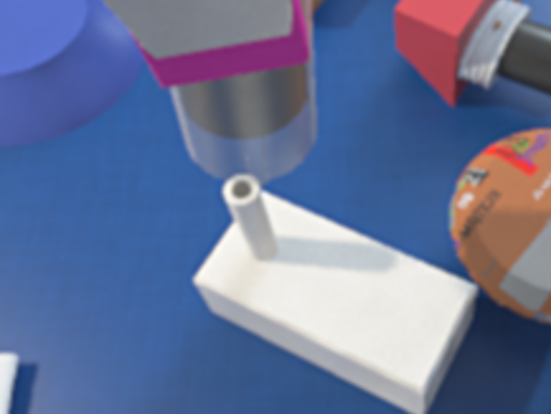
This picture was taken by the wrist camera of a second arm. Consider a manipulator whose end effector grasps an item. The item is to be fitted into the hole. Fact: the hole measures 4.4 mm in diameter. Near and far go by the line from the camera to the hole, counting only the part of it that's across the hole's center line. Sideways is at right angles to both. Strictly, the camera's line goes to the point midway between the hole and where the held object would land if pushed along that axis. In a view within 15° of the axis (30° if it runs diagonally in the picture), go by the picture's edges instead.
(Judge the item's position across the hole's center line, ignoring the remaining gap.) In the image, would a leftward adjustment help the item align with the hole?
Yes

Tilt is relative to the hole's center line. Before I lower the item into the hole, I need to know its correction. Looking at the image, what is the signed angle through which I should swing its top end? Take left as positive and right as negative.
5°
